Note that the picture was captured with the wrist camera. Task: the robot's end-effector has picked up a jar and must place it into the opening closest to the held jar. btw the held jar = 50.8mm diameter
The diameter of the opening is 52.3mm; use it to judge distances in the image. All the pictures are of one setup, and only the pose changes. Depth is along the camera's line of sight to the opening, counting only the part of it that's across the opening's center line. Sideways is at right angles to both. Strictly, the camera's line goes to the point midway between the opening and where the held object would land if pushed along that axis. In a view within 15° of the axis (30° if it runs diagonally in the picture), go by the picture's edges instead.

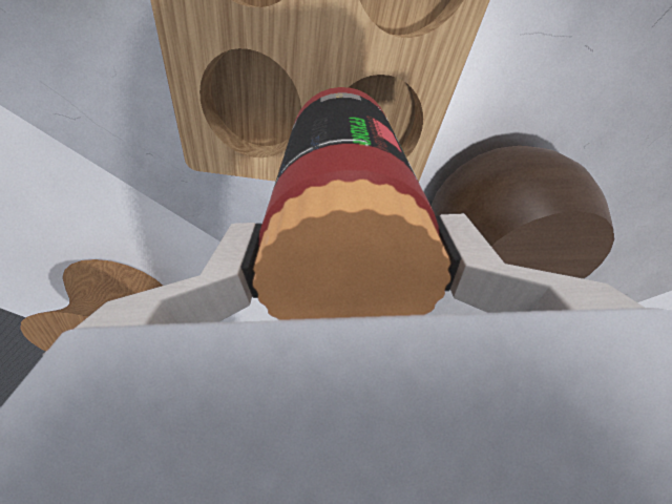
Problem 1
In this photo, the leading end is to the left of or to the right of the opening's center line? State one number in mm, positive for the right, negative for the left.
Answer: -19.6
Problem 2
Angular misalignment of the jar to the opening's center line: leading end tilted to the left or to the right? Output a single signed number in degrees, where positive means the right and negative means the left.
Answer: 0.5
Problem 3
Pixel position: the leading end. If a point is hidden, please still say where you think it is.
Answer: (340, 141)
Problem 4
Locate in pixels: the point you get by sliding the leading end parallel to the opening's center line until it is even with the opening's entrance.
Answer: (340, 133)
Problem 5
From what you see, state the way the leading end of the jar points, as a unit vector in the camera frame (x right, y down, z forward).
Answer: [-0.01, -0.66, 0.75]

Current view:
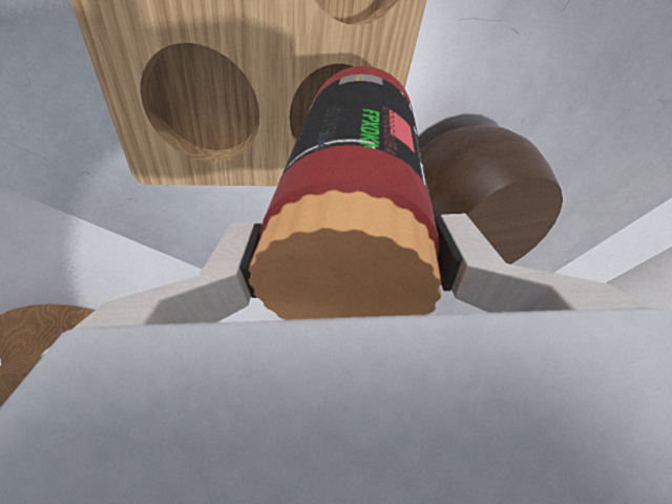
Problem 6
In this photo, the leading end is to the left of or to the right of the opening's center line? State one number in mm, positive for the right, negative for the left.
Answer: 8.1
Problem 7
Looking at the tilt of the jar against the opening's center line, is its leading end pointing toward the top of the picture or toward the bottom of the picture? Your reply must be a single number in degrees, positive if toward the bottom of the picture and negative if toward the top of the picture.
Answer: -7.8
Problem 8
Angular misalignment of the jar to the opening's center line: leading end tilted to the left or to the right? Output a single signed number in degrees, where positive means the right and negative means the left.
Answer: 19.2
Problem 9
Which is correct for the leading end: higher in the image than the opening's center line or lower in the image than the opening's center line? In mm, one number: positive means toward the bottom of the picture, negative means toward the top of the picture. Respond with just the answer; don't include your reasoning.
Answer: -2.5
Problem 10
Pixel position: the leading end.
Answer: (360, 123)
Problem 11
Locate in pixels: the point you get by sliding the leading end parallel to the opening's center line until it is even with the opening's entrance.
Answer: (351, 114)
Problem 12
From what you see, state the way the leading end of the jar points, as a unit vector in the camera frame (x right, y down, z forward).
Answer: [0.11, -0.74, 0.66]

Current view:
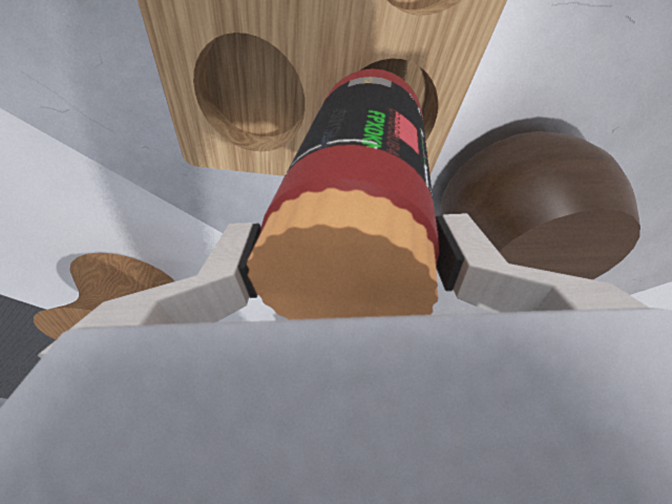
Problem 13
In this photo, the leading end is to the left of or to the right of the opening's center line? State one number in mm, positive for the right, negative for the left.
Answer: -8.5
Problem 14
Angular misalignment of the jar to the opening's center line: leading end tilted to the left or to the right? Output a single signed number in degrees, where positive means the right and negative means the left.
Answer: 9.6
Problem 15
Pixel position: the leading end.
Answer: (369, 126)
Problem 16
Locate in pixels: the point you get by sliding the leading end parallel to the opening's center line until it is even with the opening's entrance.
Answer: (368, 122)
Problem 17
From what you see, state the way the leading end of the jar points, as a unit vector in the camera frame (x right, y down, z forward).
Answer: [0.16, -0.73, 0.67]

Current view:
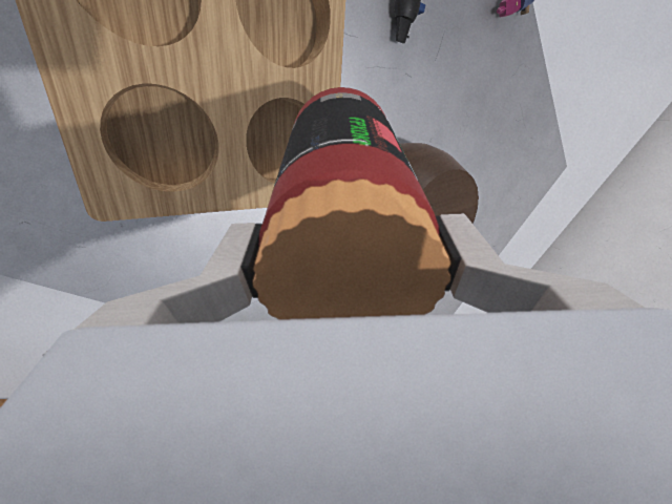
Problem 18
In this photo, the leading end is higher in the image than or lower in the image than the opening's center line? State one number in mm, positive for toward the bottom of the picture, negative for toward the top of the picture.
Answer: -8.1
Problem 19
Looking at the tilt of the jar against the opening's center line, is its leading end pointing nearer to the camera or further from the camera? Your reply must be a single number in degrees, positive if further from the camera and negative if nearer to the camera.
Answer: 23.9
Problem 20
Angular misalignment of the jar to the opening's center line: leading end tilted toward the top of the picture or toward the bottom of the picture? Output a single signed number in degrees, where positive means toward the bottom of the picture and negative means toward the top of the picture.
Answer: -20.5
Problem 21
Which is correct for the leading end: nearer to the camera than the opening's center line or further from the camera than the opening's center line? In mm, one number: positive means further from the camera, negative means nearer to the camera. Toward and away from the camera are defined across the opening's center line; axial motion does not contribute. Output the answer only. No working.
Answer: 13.1
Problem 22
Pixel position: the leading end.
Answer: (340, 141)
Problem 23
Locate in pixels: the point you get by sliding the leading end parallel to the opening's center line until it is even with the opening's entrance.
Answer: (309, 135)
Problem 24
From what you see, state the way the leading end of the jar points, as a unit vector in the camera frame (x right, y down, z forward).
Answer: [-0.01, -0.66, 0.75]

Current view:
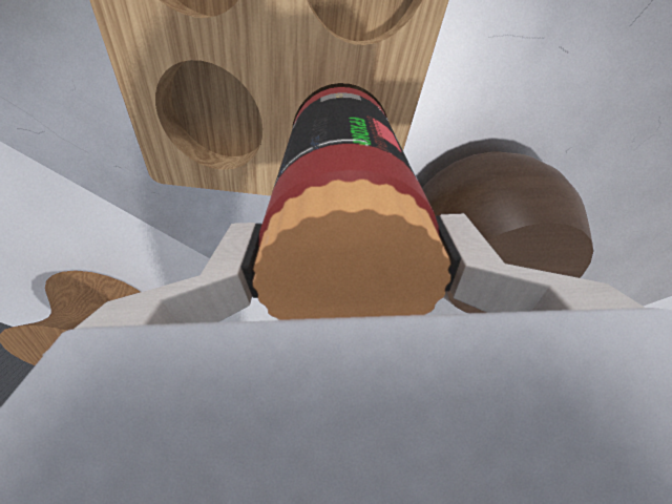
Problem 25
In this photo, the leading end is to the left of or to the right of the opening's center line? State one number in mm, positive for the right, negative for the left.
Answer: 0.0
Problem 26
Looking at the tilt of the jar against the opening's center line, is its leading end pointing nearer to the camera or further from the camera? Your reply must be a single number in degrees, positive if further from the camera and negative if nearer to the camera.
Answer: 0.0
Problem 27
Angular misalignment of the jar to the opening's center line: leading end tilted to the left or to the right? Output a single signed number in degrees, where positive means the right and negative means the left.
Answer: 0.0
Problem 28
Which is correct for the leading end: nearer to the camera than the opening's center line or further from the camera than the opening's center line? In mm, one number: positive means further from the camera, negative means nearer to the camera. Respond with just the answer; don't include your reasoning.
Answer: 0.0
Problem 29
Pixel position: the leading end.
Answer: (340, 141)
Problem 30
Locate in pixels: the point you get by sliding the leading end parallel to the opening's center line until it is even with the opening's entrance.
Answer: (340, 139)
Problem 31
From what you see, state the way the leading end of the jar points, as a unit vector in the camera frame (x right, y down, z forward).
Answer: [-0.01, -0.66, 0.75]

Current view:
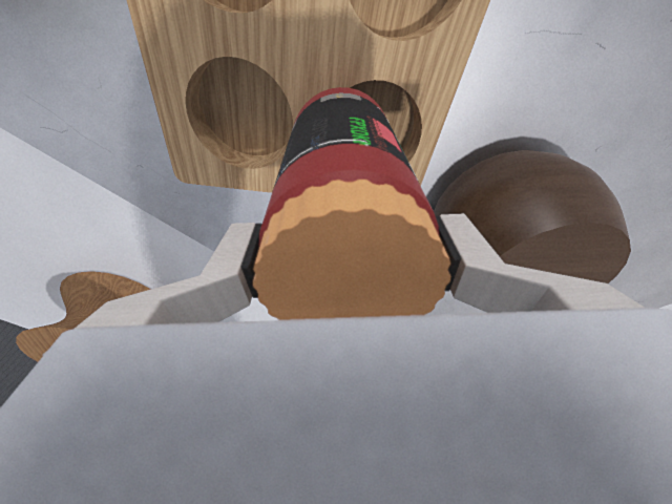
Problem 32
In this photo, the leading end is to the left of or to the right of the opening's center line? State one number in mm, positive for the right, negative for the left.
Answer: -16.1
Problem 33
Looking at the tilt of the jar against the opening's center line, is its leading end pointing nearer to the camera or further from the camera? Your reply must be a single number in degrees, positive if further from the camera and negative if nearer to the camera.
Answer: 0.0
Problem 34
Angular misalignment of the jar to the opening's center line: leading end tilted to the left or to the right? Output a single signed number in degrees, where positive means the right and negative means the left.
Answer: 0.0
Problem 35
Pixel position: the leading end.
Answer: (340, 141)
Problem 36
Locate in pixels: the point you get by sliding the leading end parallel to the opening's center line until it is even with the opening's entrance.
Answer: (340, 140)
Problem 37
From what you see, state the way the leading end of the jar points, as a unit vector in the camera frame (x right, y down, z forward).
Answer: [-0.01, -0.66, 0.75]

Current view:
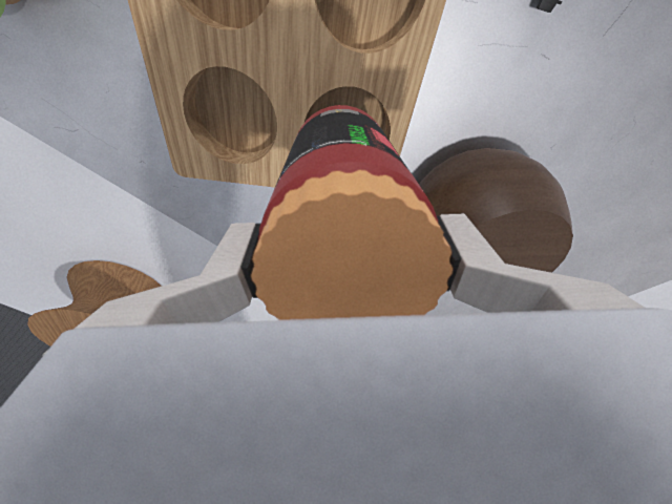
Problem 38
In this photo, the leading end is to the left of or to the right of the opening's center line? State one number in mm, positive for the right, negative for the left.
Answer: -4.7
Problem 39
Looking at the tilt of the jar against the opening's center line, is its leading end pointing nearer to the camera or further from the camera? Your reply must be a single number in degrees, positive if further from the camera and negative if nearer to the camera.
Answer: 5.6
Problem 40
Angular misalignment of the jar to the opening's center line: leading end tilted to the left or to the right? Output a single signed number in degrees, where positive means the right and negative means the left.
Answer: -0.8
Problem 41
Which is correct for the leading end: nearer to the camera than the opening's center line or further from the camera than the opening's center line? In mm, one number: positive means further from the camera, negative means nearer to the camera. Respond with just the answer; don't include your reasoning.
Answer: 2.9
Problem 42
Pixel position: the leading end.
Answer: (340, 156)
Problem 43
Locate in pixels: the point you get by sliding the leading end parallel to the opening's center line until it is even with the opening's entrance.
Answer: (339, 142)
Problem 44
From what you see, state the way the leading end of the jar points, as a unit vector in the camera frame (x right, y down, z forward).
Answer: [-0.01, -0.58, 0.81]

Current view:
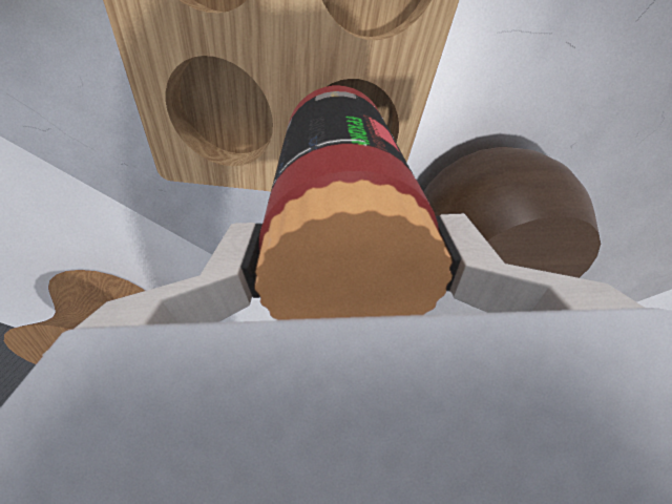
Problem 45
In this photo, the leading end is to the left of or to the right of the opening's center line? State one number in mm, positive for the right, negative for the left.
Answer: -8.0
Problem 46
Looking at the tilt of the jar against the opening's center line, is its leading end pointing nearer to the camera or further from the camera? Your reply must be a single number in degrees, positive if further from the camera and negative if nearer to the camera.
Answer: -0.5
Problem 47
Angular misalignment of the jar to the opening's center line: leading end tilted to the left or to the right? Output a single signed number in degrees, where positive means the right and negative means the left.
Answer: -1.0
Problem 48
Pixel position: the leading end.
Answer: (335, 139)
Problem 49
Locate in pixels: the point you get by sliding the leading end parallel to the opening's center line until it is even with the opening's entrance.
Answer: (335, 136)
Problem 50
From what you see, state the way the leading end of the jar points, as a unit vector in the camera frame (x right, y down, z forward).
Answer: [-0.04, -0.67, 0.74]
